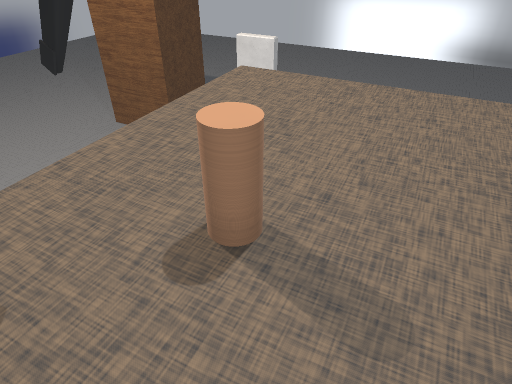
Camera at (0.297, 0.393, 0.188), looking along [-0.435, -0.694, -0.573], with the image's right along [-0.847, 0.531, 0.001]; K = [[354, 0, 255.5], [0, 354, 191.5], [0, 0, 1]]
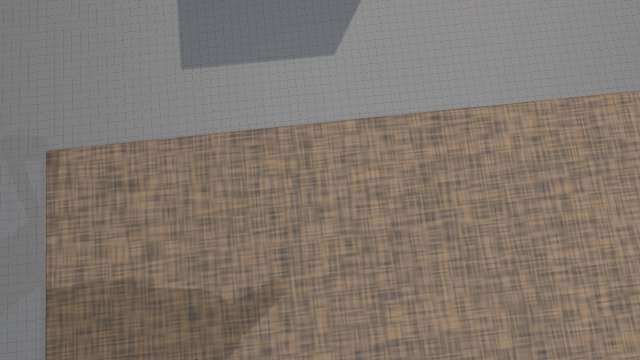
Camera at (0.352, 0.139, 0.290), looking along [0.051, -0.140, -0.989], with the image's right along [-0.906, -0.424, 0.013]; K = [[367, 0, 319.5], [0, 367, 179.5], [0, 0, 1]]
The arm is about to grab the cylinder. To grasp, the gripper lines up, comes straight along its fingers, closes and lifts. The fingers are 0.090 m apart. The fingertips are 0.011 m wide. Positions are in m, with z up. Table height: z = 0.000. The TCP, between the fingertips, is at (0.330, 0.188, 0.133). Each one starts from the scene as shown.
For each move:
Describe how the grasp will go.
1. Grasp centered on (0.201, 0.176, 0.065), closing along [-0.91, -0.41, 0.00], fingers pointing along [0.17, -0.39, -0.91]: It's held firmly, and lifts cleanly.
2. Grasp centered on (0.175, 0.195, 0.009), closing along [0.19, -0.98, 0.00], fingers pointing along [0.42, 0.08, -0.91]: It slips out as the fingers close.
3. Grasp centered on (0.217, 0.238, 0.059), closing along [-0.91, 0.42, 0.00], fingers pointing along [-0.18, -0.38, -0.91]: The fingers miss it, and close on air.
